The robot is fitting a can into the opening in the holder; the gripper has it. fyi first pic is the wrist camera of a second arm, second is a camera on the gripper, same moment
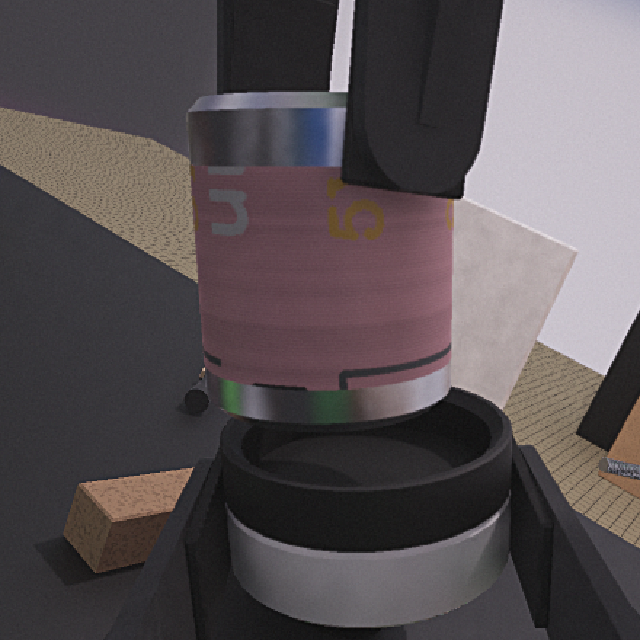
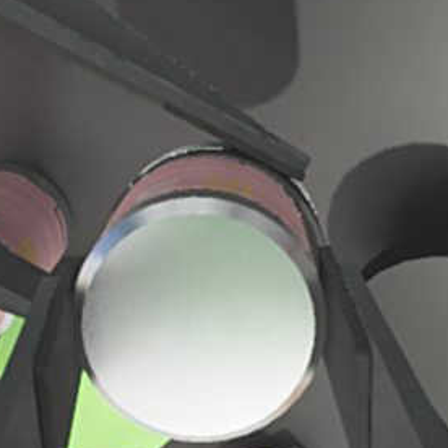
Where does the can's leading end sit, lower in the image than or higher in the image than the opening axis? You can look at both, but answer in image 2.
higher

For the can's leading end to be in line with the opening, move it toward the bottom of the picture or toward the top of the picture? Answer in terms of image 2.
down

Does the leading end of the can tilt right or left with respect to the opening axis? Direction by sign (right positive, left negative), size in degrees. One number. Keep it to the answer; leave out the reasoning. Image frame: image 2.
-1

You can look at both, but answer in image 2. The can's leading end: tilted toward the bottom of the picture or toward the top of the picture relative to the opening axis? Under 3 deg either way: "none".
none

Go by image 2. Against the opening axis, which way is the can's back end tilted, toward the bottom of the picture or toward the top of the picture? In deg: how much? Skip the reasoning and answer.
down, 2 deg
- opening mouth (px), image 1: [366, 423]
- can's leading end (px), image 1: [330, 395]
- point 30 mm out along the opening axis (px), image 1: [359, 245]
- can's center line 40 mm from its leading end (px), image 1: [323, 137]
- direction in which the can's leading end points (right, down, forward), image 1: [0.00, 0.96, 0.28]
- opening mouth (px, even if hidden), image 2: [211, 270]
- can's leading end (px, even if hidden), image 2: [208, 246]
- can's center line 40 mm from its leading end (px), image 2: [199, 314]
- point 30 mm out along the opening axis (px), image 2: [201, 314]
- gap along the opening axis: 6.4 mm
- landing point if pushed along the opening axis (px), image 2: [210, 239]
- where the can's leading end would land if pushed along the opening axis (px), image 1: [332, 432]
